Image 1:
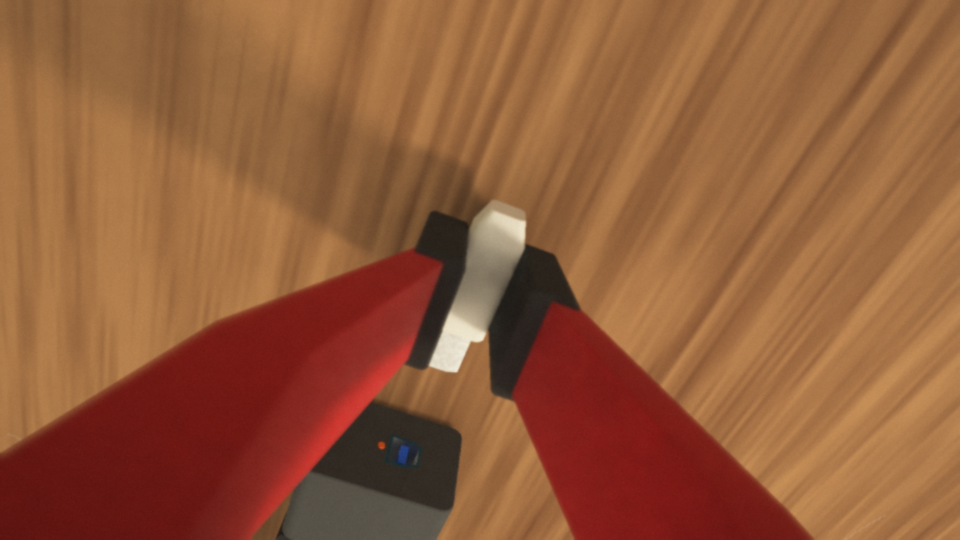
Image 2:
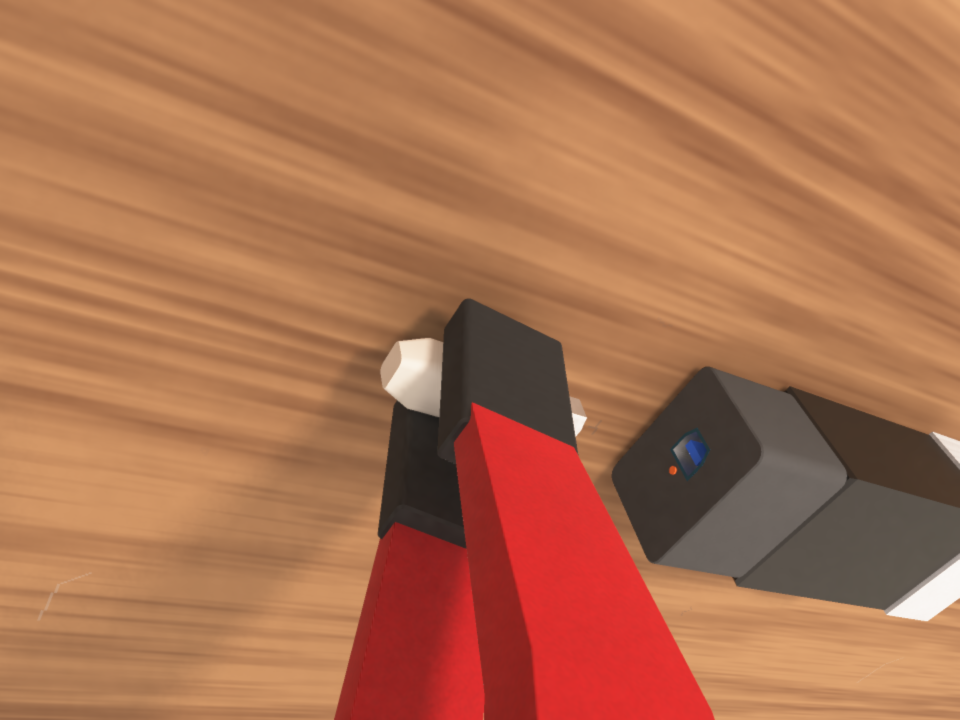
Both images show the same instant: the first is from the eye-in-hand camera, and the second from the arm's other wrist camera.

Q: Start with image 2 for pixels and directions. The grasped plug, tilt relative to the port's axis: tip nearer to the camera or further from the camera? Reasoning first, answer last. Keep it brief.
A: If it were straight, the grasped plug would be seen about 53° from end-on
It's seen about 55° from end-on
Its back end leans 55 - 53 = 2° further from the camera, so its tip points nearer to the camera
Final answer: nearer

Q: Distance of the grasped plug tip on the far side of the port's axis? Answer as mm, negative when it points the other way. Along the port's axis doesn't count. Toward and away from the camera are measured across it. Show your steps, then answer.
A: Image 2: tip at [574, 419], port at [690, 452]
Image 1: tip at [444, 361], port at [404, 452]
Let g be the gap along the axis, d the offset away from image 2's camera, and s the offset downward in image 2
s ≈ -0.2 mm
In image 2 it looks 25.3 mm out along the axis: 0.71 g + 0.7 d = 25.3
In image 1 it looks 0.3 mm across the axis (right is positive): -0.71 d - 0.71 s = 0.3
Solving: g = 35.9 mm, d = -0.2 mm
Final answer: -0.2

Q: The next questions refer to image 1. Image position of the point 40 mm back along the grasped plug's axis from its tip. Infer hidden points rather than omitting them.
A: [500, 228]

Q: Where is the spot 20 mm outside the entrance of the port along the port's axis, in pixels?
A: [425, 404]

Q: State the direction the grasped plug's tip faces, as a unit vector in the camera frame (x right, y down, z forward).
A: [-0.34, 0.82, 0.46]

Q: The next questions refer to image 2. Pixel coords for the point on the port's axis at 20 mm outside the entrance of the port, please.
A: [628, 435]

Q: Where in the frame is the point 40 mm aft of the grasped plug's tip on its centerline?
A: [412, 371]

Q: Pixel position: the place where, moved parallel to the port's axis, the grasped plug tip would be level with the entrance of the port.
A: [691, 451]

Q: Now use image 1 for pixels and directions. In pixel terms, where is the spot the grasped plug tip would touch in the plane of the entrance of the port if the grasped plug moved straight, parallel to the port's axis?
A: [405, 452]

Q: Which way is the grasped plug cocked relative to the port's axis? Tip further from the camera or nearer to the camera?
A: nearer

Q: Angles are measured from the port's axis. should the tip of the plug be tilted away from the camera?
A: yes
